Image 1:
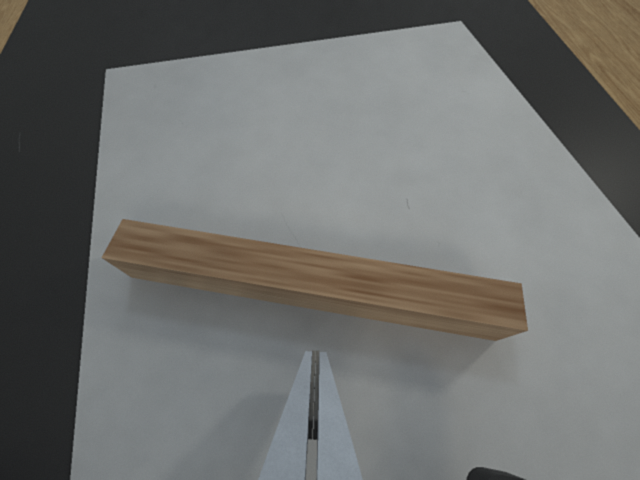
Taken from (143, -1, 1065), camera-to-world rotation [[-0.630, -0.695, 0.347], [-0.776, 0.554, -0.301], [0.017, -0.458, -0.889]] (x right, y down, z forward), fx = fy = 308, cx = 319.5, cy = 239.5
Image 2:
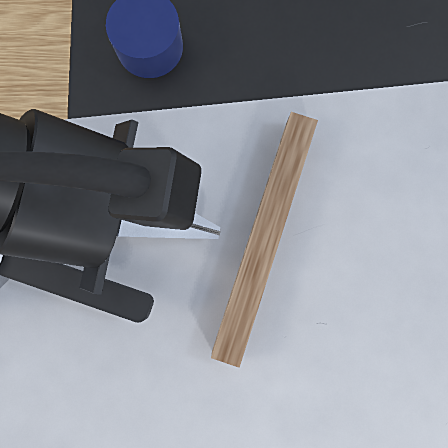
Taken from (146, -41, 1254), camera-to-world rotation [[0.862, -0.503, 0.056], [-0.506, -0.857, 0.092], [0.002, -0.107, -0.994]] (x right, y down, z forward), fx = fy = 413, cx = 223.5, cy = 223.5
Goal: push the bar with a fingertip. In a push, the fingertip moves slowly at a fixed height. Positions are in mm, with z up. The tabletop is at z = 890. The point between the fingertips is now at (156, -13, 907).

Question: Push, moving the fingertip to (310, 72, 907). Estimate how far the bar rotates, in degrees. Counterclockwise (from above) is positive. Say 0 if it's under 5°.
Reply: 0

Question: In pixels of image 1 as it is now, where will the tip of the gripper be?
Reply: (32, 235)
